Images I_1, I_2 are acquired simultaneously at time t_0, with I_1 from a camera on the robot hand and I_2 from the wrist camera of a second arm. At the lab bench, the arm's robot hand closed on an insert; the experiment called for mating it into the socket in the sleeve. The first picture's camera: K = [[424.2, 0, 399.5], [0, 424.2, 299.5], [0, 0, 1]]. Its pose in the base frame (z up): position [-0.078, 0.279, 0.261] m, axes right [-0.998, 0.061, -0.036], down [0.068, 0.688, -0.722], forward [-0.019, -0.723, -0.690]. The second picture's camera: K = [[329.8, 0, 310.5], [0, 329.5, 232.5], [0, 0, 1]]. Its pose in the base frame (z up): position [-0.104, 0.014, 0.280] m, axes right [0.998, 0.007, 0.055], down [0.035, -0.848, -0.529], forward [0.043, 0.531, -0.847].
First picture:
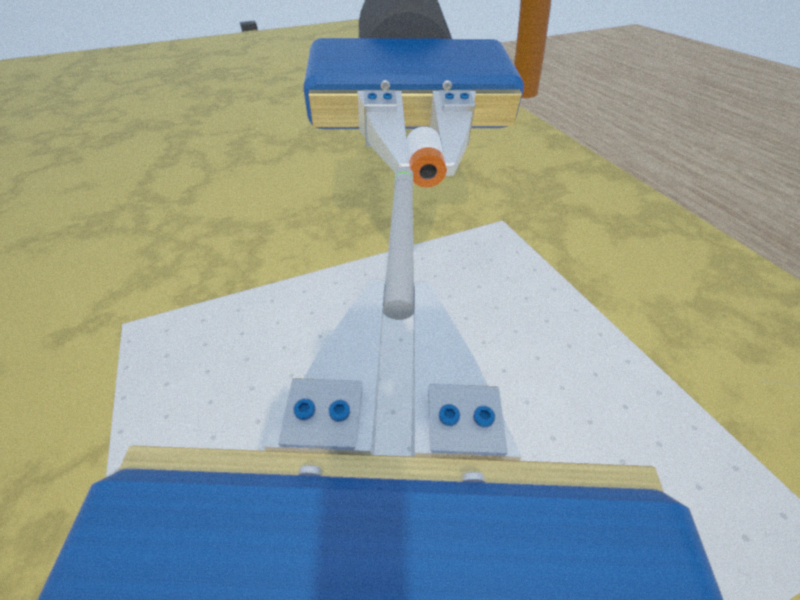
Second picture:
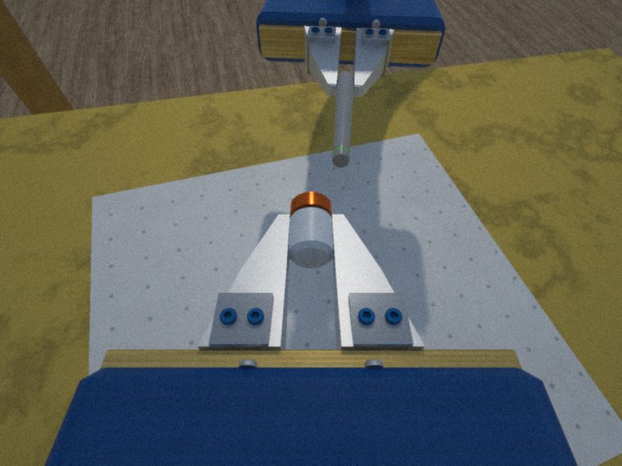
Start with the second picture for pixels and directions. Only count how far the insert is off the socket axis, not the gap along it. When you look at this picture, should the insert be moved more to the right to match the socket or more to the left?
left
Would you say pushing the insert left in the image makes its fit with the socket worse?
No
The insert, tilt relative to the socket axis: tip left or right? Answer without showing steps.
left
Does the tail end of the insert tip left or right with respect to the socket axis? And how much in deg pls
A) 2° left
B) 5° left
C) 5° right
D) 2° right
C
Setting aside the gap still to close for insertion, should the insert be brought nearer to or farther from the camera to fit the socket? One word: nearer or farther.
farther
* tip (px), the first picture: (404, 174)
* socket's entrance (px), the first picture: (428, 171)
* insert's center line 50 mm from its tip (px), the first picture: (400, 259)
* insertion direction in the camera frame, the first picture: [-0.06, -0.77, 0.63]
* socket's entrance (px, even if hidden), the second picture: (310, 206)
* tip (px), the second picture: (340, 161)
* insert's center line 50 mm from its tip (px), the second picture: (344, 100)
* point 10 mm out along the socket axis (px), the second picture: (310, 190)
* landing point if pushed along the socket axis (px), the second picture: (343, 188)
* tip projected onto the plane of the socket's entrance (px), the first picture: (401, 151)
